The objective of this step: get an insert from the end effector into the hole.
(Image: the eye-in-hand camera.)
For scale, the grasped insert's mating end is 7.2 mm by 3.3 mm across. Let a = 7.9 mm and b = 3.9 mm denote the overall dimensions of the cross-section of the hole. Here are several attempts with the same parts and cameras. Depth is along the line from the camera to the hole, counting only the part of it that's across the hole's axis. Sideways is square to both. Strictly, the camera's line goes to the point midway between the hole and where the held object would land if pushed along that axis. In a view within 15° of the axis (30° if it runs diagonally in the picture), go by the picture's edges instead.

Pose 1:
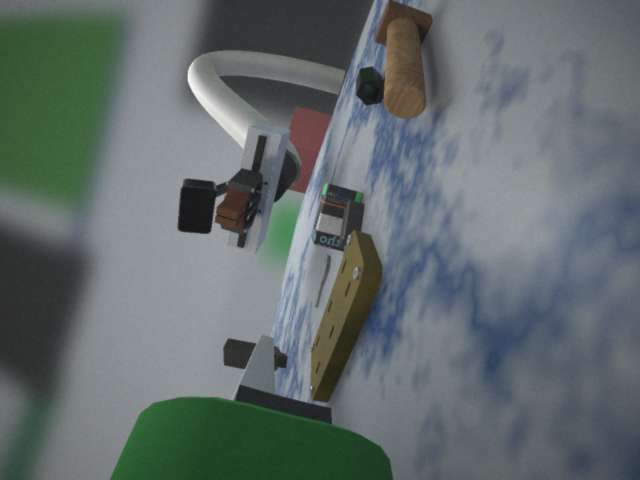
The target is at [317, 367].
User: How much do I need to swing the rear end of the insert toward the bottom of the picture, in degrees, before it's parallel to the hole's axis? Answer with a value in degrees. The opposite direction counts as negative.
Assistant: -3
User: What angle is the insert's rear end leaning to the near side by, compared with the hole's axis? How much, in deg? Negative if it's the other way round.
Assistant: -9
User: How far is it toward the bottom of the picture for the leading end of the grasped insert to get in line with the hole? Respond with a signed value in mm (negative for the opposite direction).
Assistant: -0.3
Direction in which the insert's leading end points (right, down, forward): [0.99, 0.13, -0.02]
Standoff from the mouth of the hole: 15.9 mm

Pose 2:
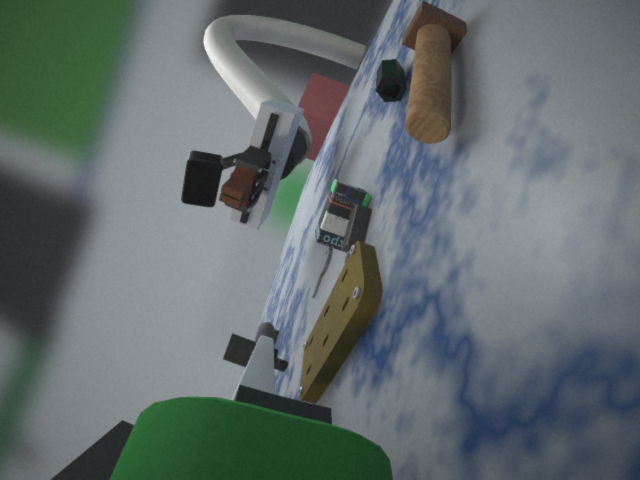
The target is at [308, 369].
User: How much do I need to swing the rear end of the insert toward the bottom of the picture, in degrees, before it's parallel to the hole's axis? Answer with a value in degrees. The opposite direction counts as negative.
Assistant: 2
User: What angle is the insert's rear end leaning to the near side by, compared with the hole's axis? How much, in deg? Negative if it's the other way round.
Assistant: 3
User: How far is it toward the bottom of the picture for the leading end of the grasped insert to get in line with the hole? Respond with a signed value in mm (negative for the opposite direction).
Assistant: -1.6
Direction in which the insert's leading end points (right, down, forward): [0.91, 0.37, 0.17]
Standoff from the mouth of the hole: 12.2 mm

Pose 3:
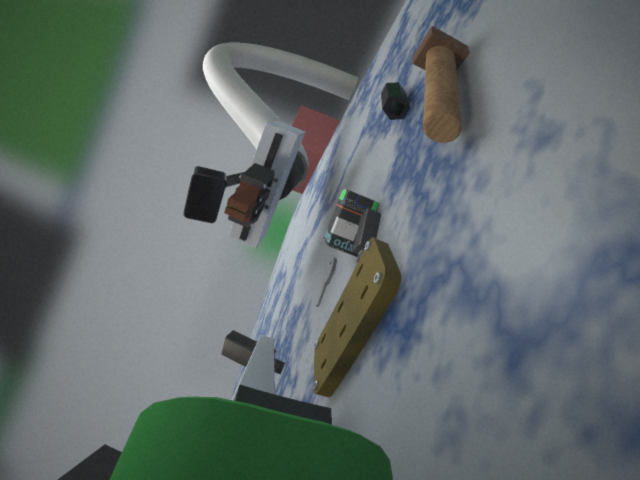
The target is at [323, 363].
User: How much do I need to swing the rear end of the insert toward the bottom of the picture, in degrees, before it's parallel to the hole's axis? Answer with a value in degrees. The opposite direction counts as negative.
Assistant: 7
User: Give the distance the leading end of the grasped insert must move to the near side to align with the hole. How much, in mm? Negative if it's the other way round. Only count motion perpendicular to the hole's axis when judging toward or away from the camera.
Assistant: -8.2
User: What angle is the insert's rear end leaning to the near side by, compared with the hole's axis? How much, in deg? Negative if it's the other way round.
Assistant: -16
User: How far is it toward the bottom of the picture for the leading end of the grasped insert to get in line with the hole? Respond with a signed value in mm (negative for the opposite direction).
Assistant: -8.6
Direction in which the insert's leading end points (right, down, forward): [0.92, 0.36, -0.15]
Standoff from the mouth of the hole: 21.6 mm

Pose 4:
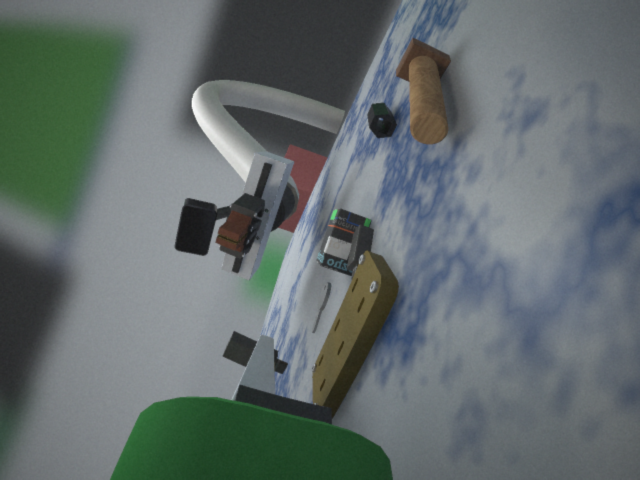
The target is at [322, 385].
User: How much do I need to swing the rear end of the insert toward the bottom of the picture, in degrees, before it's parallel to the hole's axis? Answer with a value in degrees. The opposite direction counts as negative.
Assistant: 7
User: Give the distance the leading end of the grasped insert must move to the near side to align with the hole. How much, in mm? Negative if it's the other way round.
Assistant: 4.4
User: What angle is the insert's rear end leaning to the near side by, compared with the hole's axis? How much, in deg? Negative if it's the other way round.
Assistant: 4
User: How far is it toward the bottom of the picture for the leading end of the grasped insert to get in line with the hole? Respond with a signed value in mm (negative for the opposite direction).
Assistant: 3.2
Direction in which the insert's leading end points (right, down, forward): [0.88, 0.45, 0.15]
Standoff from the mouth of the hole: 19.9 mm

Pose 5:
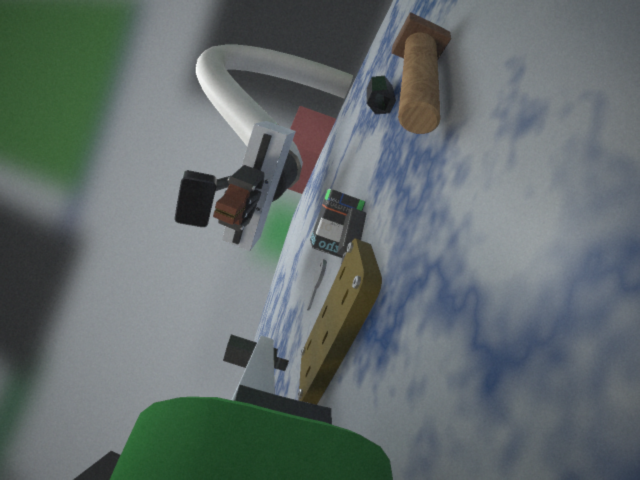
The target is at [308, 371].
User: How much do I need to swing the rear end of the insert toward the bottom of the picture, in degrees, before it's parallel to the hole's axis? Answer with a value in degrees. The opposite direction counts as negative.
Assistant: 0
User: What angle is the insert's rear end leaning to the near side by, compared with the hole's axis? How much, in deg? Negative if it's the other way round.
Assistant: 0
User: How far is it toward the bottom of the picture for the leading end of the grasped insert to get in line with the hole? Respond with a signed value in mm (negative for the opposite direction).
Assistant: 0.0
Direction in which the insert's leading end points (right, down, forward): [0.94, 0.32, 0.13]
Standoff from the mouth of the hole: 11.3 mm

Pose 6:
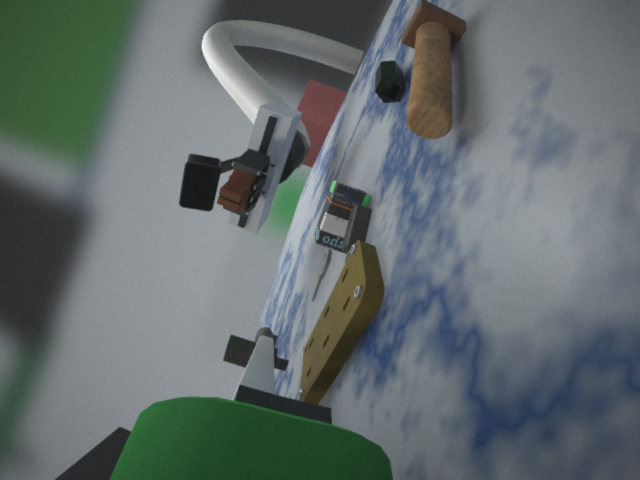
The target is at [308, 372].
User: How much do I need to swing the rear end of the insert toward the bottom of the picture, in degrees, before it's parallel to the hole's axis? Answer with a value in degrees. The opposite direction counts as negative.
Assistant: 0
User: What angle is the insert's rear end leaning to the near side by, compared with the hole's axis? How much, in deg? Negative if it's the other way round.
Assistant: 0
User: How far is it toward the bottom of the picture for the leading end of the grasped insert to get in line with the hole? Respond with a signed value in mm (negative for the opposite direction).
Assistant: 0.2
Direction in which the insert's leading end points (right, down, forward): [0.94, 0.32, 0.13]
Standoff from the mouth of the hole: 11.8 mm

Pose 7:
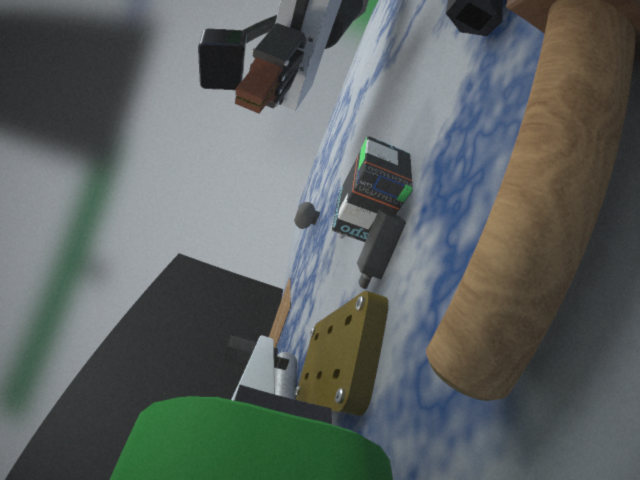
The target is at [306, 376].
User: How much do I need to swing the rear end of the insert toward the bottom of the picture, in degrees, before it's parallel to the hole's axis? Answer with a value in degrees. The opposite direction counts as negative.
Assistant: -2
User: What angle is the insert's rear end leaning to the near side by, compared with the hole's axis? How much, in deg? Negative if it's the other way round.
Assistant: 1
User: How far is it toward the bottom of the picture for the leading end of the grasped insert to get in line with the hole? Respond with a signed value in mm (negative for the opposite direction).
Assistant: 3.2
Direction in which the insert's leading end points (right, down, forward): [0.94, 0.29, 0.17]
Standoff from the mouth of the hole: 10.9 mm

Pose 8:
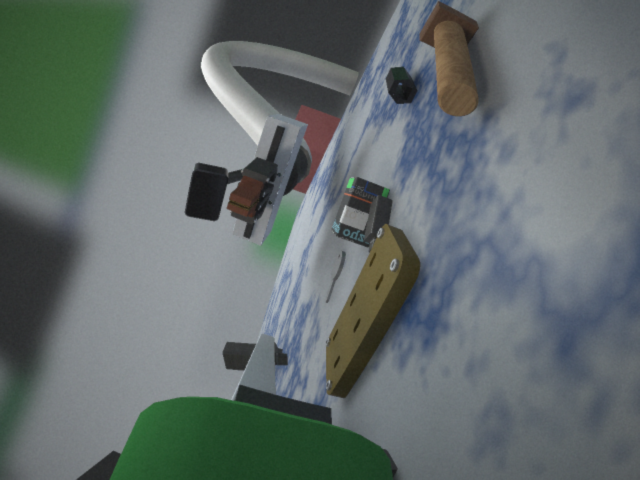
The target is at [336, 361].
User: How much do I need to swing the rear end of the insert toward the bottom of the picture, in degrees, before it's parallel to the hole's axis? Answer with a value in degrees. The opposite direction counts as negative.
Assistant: -14
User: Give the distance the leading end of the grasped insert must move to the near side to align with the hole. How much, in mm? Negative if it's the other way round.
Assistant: 5.5
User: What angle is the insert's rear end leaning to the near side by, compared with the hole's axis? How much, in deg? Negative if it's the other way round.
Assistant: -16
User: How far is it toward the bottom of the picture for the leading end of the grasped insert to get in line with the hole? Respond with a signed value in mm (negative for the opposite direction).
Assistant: -5.4
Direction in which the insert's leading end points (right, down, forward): [1.00, 0.01, -0.04]
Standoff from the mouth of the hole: 23.2 mm
